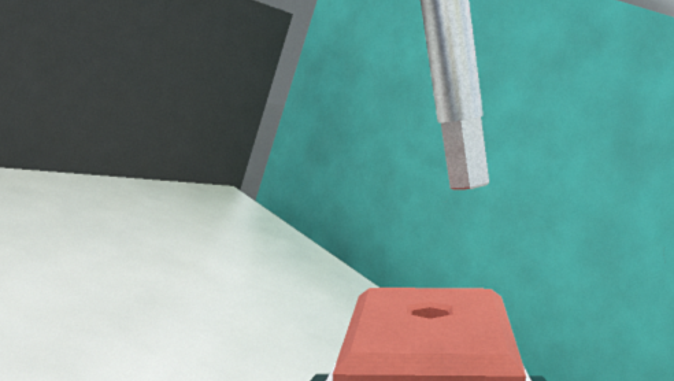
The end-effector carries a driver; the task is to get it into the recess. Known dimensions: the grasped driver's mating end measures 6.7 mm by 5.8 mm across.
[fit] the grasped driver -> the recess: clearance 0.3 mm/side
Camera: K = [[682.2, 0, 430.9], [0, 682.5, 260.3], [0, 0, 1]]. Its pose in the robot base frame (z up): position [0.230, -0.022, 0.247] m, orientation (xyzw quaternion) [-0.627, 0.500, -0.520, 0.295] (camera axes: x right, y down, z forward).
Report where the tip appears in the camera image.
(469, 185)
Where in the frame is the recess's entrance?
(430, 309)
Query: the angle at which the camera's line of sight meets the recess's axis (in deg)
71
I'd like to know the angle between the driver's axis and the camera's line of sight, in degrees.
80
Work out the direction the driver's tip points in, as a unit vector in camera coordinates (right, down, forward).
[0.15, 0.95, 0.28]
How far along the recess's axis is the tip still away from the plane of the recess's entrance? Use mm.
23 mm
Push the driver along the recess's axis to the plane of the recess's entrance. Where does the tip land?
(465, 329)
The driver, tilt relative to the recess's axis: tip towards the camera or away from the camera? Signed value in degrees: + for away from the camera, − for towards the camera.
+2
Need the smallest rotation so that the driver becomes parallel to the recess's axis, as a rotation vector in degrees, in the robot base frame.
[9, 1, -1]
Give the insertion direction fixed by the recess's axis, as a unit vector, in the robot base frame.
[-0.07, -0.34, -0.94]
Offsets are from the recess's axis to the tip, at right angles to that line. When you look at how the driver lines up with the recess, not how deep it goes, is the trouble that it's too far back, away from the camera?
No
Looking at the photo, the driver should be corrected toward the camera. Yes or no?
No
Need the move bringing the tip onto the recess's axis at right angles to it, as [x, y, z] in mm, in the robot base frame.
[9.6, 4.8, -2.4]
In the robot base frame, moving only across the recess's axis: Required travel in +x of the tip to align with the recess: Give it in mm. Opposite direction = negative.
+10
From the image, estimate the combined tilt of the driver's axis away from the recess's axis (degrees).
9
